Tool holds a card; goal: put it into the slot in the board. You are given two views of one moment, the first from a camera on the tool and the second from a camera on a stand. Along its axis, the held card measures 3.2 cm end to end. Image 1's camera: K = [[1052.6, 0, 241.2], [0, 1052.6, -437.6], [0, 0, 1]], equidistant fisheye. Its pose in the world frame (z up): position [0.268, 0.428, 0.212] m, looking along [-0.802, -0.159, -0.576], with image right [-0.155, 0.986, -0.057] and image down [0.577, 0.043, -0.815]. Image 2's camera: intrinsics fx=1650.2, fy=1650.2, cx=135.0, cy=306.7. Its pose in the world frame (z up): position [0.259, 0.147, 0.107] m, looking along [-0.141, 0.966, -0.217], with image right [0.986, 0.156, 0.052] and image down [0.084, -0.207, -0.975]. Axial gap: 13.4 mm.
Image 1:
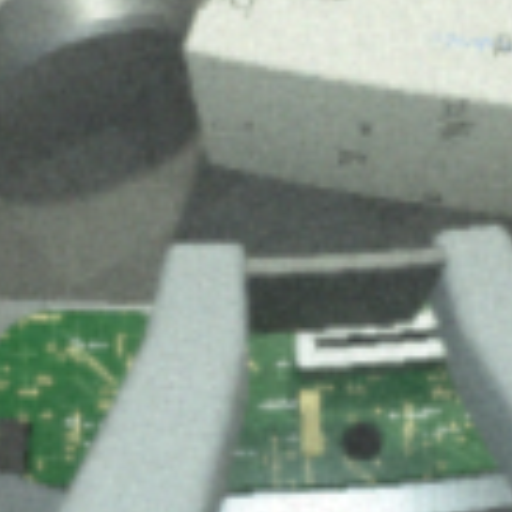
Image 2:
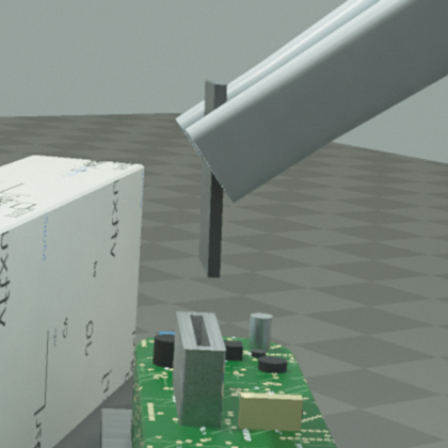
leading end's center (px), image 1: (329, 325)
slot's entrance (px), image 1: (392, 337)
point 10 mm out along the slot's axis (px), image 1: (397, 324)
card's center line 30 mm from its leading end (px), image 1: (346, 266)
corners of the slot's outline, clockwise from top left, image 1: (313, 337), (469, 322), (471, 336), (314, 351)
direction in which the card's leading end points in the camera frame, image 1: [0.00, 0.83, 0.56]
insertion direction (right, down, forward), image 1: [0.06, 0.82, 0.58]
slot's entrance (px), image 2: (200, 330)
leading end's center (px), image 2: (209, 268)
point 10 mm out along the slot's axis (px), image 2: (203, 275)
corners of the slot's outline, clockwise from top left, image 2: (189, 314), (202, 315), (211, 346), (197, 346)
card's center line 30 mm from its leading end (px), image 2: (215, 93)
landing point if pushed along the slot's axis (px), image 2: (204, 343)
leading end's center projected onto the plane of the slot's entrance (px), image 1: (328, 344)
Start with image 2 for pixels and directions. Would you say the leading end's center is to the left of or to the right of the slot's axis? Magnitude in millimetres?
right, 1 mm
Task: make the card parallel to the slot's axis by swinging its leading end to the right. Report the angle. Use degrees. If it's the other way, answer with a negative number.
-1
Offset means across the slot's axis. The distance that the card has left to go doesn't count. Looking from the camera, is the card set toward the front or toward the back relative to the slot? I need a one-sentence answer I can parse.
It is set toward the front.
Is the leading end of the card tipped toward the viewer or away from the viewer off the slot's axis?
toward
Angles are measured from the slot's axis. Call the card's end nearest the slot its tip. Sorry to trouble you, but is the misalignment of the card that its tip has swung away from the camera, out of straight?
No
